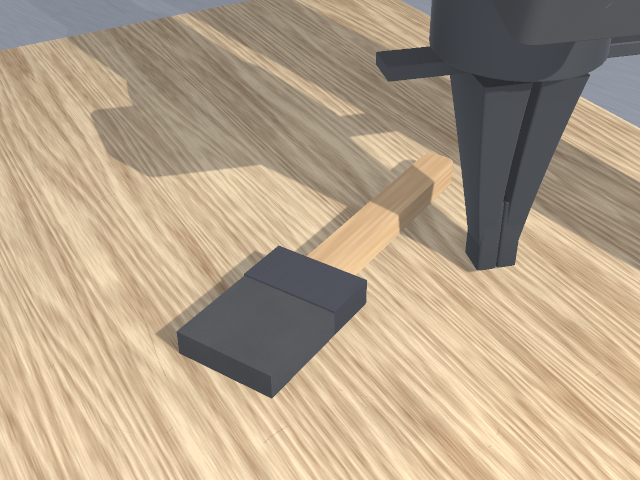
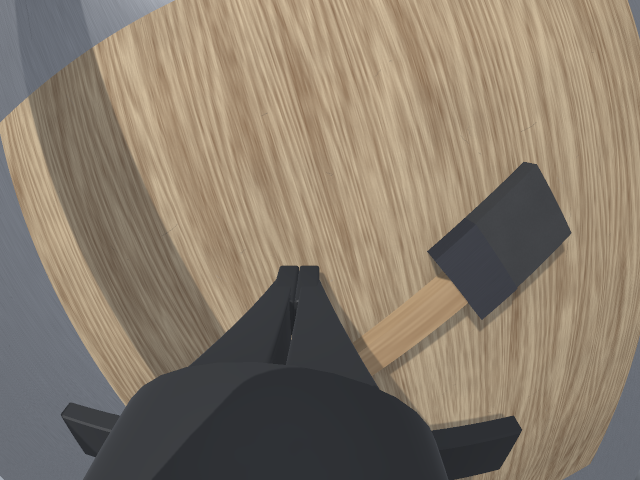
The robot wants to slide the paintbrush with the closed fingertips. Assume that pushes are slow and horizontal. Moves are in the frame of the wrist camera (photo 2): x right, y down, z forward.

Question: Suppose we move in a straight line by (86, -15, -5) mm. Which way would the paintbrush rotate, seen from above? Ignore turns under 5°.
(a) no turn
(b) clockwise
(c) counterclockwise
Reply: b

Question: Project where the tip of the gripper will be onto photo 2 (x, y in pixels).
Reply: (471, 249)

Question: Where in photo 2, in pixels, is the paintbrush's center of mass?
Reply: (451, 290)

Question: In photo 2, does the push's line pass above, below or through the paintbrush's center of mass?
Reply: Above it
